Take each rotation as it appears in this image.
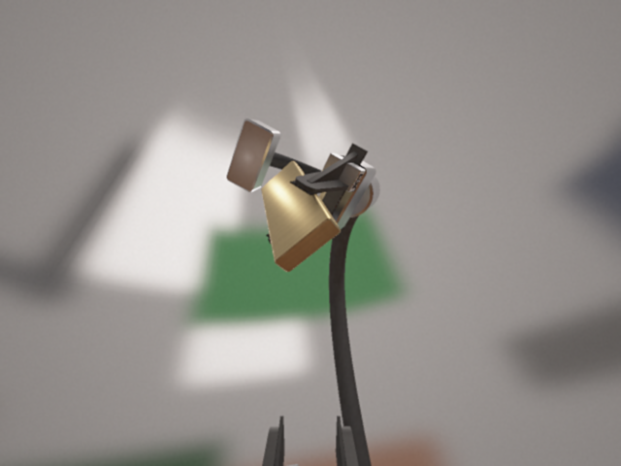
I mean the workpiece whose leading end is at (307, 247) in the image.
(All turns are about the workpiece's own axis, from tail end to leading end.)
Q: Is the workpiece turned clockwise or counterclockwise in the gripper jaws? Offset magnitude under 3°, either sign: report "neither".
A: clockwise
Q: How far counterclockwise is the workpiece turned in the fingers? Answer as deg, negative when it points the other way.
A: -25
